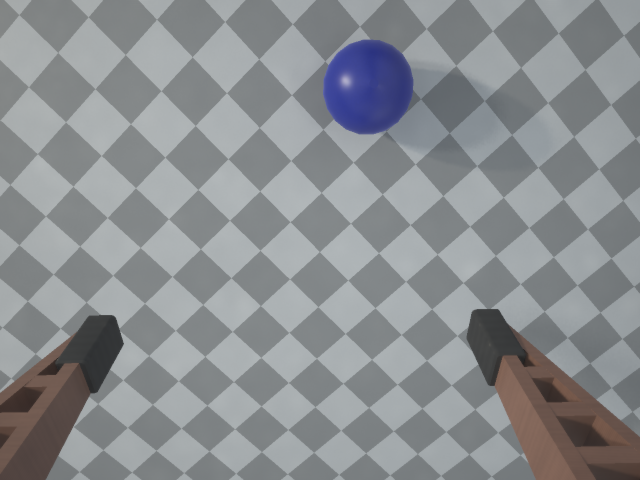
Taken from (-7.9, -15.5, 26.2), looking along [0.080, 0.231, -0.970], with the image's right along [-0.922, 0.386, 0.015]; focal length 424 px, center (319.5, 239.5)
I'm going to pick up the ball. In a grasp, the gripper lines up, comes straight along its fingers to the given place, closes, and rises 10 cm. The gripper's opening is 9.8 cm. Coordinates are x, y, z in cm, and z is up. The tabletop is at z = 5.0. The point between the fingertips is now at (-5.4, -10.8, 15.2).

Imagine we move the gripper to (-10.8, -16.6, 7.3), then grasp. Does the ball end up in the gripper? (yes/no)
yes

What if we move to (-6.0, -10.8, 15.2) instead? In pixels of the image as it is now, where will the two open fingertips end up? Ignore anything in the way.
(140, 321) and (489, 316)

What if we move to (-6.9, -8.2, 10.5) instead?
(240, 318) and (483, 314)
